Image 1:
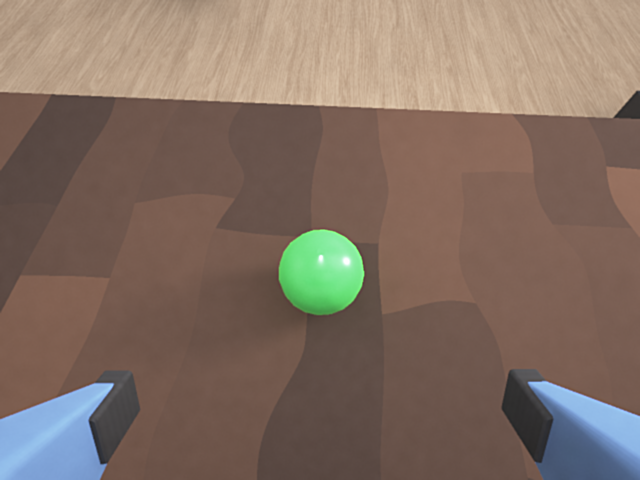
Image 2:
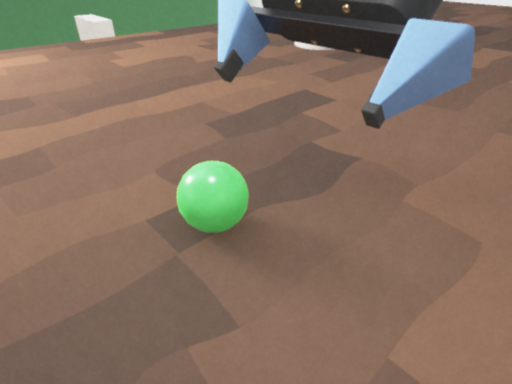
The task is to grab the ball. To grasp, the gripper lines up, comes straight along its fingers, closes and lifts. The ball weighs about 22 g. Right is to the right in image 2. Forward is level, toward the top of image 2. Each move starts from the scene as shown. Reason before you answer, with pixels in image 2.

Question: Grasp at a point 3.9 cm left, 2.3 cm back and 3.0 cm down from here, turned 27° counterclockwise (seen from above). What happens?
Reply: Open fingertips: (142, 142) and (307, 168)
Their height above the table: 3.8 cm
Way in: clear.
Between the pads: nothing. They close 0.6 cm short of it.
Answer: The fingers miss it, and close on air.

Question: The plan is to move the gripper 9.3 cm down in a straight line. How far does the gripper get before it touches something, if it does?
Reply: Path of the gripper's tip: (284, 94) to (278, 214)
Height above the table: 6.7 cm to -2.5 cm
After 6.3 cm, a finger hits the table at (349, 216).
Answer: About 6.3 cm
